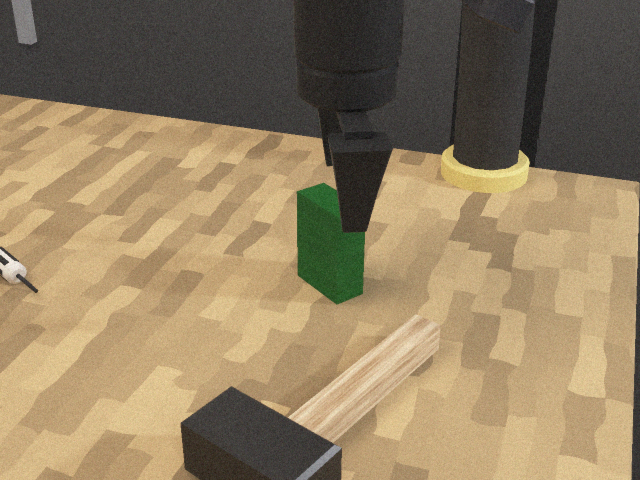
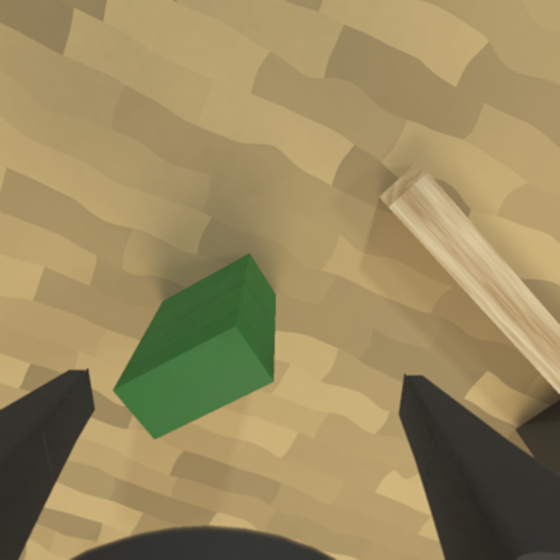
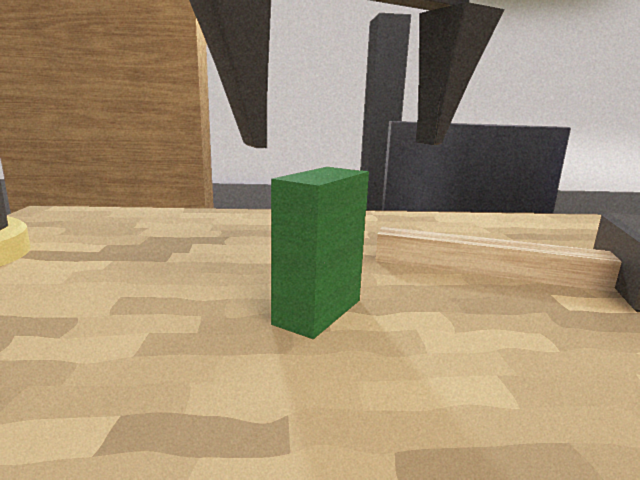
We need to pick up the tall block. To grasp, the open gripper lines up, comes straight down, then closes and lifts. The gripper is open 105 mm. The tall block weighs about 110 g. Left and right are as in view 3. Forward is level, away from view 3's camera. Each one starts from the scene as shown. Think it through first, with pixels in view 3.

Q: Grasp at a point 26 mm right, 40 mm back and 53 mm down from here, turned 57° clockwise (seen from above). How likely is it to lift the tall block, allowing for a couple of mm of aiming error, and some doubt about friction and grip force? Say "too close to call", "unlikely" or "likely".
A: Open fingertips: [310, 244] and [515, 286]
Their height above the table: 41 mm
Way in: a finger hits the tall block at [319, 171].
Answer: unlikely

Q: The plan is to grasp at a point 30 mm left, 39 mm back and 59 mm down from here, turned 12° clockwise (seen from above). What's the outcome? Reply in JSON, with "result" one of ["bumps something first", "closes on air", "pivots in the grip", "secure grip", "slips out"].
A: Open fingertips: [182, 277] and [386, 262]
Their height above the table: 35 mm
Way in: clear.
The fingers overlap it by 45 mm from their tips.
They meet a corner or a slope.
That's too steep for friction to hold.
Answer: {"result": "slips out"}

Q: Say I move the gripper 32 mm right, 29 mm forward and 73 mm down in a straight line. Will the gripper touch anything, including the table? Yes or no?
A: Path of the gripper's tip: [351, 145] to [390, 253]
Height above the table: 94 mm to 21 mm
After 16 mm, a finger hits the tall block at [280, 176].
Answer: Yes

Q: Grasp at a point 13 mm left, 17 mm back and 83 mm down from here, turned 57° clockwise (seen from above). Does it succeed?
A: Open fingertips: [248, 275] and [411, 319]
Their height above the table: 10 mm
Way in: clear.
The fingers overlap it by 69 mm from their tips.
Width at the pads: 27 mm
Once gripped, the pads press on it head-on.
Weight: about 110 g
Center of mass: [320, 246], 1 mm horizontally from the middle of where it's gripped
The pads can hold that.
Answer: Yes

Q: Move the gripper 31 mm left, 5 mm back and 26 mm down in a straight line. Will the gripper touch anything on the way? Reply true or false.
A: Path of the gripper's tip: [351, 145] to [293, 191]
Height above the table: 94 mm to 68 mm
Nothing is in the way.
Answer: false
